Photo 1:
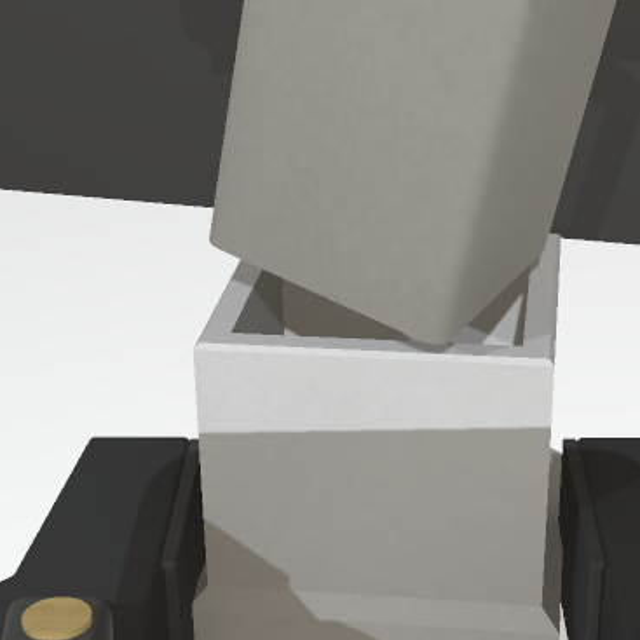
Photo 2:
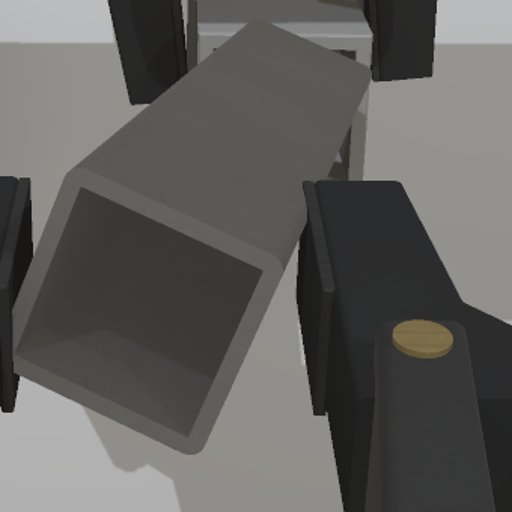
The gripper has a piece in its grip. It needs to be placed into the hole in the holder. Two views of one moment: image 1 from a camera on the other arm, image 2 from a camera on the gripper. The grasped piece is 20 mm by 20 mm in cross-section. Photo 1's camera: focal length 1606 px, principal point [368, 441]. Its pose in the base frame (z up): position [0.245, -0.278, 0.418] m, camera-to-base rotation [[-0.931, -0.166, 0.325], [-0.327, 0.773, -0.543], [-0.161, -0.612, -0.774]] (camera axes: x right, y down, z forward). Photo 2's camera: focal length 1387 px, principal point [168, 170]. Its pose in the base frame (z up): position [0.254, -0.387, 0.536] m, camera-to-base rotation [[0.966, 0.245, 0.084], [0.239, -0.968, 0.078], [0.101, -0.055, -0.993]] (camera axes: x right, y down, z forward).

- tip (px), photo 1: [382, 243]
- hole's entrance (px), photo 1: [391, 283]
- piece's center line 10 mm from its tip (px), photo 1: [408, 125]
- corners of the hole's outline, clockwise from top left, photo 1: [280, 231], [532, 240], [522, 346], [230, 332]
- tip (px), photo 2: [286, 102]
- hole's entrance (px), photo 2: [281, 116]
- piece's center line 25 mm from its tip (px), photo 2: [261, 138]
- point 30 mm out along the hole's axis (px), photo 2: [296, 190]
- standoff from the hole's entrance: 4.9 mm
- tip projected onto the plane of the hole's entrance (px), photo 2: [284, 92]
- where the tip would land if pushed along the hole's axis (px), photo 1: [382, 302]
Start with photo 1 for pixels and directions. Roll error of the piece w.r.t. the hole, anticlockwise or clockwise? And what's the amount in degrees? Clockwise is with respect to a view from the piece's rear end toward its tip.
clockwise, 20.5°
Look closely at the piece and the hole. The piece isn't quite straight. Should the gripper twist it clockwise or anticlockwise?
anticlockwise
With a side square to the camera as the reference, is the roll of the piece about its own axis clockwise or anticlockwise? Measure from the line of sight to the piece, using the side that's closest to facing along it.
clockwise
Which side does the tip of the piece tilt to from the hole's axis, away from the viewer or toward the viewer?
away
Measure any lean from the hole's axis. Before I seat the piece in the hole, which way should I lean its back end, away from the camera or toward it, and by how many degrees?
Away from the camera, by 8.6 degrees.
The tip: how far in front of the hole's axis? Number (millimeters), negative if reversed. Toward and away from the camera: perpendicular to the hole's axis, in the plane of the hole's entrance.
3.9
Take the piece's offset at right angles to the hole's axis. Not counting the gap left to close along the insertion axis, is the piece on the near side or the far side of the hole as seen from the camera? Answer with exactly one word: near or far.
near
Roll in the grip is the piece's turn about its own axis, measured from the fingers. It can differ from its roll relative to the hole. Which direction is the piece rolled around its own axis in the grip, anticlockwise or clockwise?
clockwise
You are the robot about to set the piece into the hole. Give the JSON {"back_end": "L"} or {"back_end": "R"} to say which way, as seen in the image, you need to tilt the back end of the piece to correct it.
{"back_end": "L"}
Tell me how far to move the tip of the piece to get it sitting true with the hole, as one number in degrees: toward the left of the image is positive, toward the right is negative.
-11.0°
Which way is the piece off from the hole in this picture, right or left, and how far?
Left, 0.7 mm
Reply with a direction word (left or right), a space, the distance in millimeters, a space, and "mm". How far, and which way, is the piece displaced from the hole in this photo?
left 0.7 mm
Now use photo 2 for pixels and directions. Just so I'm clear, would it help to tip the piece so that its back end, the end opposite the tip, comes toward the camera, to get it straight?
No
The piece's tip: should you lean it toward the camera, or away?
toward
